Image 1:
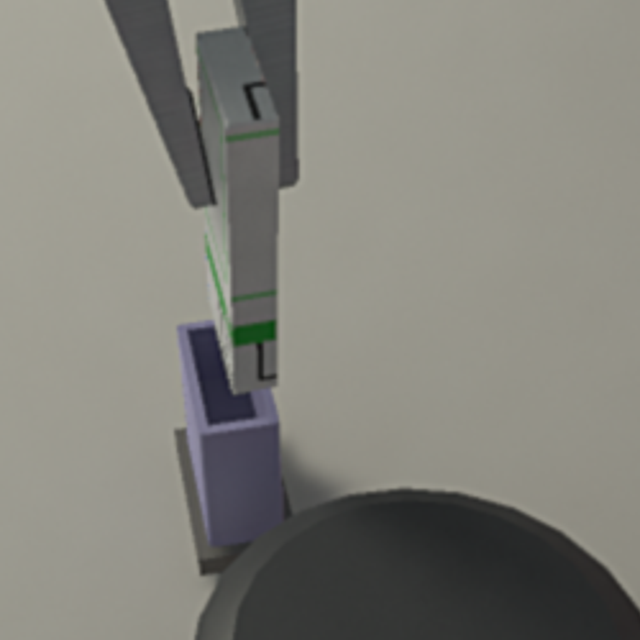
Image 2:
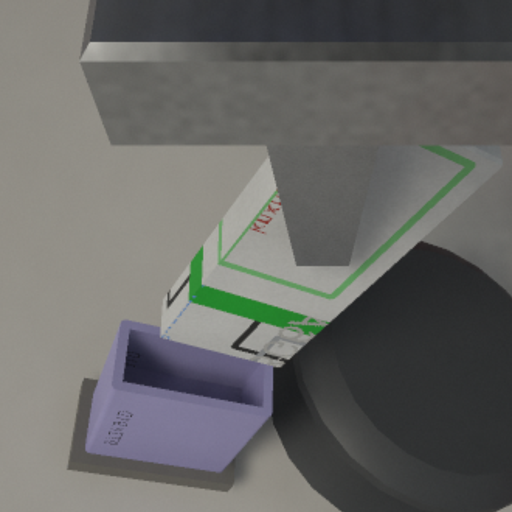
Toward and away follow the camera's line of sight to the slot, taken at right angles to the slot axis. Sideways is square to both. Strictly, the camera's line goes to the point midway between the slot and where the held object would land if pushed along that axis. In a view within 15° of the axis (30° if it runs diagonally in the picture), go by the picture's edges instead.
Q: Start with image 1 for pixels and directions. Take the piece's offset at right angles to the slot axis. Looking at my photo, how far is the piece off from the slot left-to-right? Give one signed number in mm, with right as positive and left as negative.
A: +4 mm
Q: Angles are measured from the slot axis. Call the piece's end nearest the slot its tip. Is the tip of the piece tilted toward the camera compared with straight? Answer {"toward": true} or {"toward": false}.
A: {"toward": false}
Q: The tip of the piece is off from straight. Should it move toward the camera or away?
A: toward
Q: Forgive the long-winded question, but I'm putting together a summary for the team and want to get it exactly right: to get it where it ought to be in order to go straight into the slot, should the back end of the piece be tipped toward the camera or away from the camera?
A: Away
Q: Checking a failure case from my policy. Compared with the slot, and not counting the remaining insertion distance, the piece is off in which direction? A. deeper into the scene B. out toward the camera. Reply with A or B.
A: B
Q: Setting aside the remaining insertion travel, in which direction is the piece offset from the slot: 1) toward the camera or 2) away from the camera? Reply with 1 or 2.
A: 1
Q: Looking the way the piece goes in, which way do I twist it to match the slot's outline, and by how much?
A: Clockwise, 2°
